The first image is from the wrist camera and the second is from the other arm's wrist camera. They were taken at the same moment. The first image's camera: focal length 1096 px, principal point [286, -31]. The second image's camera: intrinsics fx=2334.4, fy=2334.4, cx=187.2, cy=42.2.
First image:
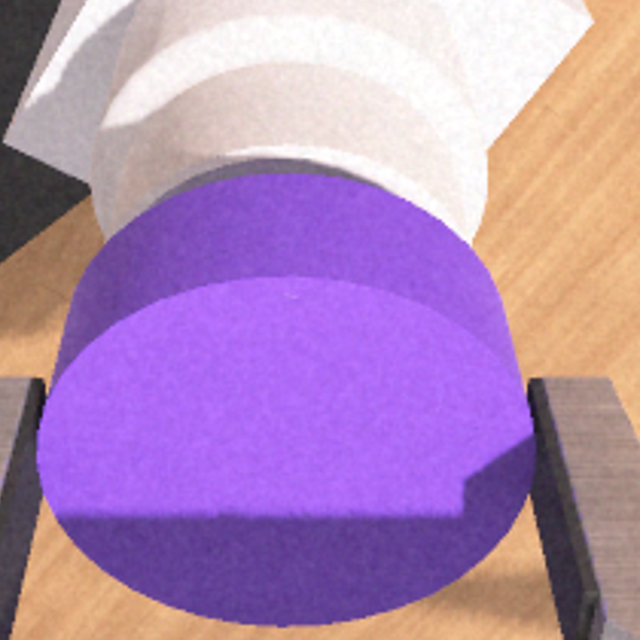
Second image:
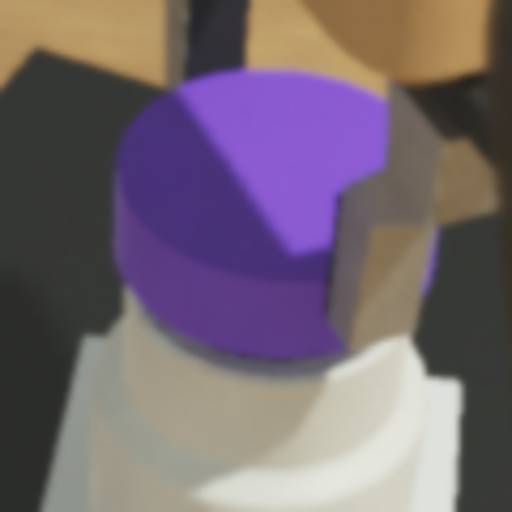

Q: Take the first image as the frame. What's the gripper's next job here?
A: It's lined up and straight, so guide it straight on.
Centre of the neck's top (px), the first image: [288, 310]
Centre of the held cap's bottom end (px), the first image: [286, 351]
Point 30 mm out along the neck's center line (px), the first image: [286, 581]
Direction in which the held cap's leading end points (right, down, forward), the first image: [0.00, -0.44, 0.90]
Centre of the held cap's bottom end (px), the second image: [273, 246]
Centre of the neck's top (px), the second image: [270, 278]
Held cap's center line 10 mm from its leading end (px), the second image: [278, 191]
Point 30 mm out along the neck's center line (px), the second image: [286, 107]
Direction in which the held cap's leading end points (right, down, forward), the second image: [-0.04, 0.80, 0.60]
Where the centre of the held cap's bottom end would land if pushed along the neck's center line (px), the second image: [270, 277]
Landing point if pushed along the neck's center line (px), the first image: [286, 309]
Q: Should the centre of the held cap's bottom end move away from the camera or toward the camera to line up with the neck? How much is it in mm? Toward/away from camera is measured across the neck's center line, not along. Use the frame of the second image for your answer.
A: Toward, 0.1 mm
